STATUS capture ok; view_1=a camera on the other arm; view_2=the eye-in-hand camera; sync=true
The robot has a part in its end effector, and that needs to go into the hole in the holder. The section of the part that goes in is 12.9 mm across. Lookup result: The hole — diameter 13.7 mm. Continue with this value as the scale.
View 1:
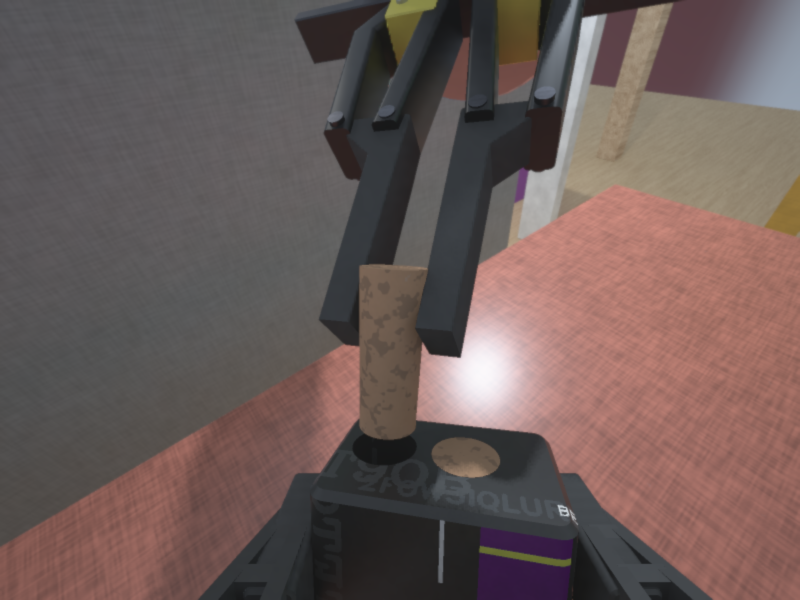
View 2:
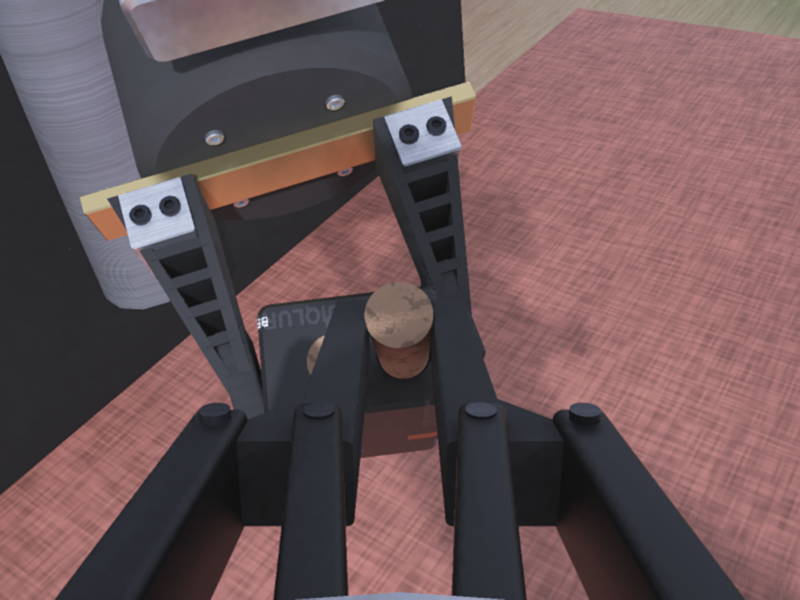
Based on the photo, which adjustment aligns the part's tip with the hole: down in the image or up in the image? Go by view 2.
Up

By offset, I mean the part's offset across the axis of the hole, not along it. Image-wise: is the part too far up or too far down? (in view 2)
Too far down

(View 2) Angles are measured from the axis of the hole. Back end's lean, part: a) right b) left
b
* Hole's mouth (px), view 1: [384, 445]
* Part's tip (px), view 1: [387, 424]
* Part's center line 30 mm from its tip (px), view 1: [393, 285]
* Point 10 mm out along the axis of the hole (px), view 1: [384, 401]
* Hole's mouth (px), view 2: [403, 351]
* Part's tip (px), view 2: [403, 353]
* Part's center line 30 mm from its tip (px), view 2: [399, 319]
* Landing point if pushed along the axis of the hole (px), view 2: [403, 358]
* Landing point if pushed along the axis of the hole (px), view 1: [387, 442]

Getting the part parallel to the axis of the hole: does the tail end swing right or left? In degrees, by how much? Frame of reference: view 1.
Left, 2 deg
